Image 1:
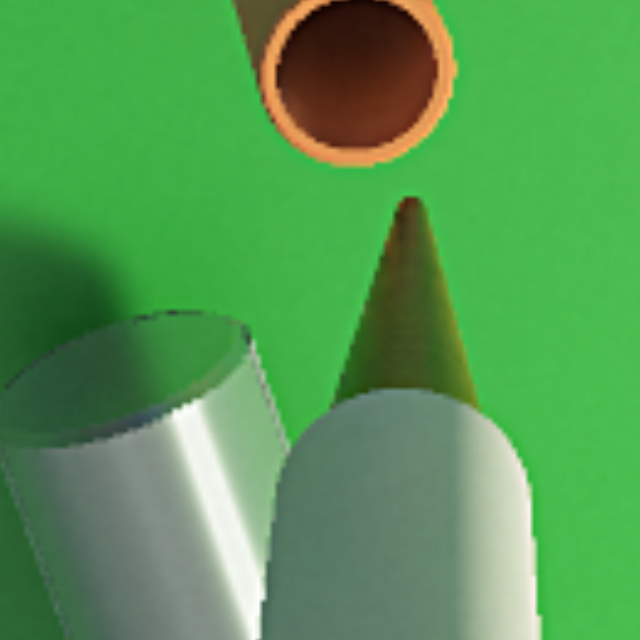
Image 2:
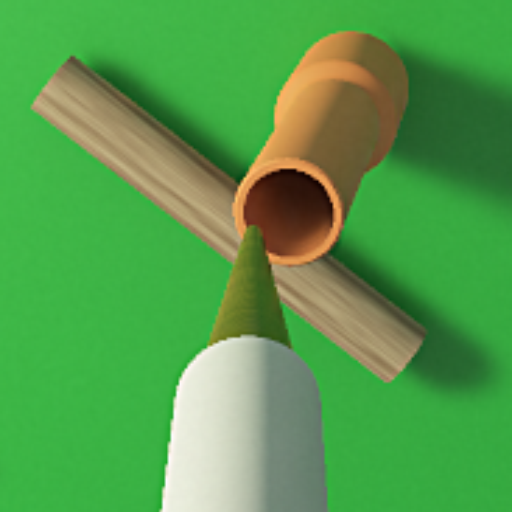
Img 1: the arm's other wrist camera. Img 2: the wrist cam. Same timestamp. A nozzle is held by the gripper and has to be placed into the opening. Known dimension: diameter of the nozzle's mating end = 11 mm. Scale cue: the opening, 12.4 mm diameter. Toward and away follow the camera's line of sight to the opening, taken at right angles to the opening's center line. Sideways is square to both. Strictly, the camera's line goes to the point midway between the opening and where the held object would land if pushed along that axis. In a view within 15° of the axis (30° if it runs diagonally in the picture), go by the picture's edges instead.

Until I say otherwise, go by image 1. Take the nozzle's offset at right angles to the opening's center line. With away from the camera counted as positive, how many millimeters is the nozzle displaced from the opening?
3.6 mm
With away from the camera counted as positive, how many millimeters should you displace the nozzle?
-3.6 mm
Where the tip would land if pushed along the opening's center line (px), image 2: [277, 189]
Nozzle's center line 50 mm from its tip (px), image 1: [403, 477]
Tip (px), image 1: [411, 211]
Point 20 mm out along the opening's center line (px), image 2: [267, 255]
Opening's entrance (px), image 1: [357, 73]
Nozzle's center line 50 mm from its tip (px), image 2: [248, 387]
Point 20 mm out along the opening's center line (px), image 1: [389, 157]
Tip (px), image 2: [253, 233]
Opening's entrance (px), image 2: [288, 213]
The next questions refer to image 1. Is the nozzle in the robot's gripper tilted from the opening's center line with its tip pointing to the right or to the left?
Right
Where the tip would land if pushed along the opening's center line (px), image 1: [373, 114]
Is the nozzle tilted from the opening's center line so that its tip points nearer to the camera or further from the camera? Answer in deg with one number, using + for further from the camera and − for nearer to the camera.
5
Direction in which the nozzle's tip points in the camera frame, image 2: [0.00, -0.25, 0.97]
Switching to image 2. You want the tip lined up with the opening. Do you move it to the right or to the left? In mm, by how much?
Right, 2.8 mm
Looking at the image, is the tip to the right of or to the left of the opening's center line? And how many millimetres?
Left, 2.8 mm
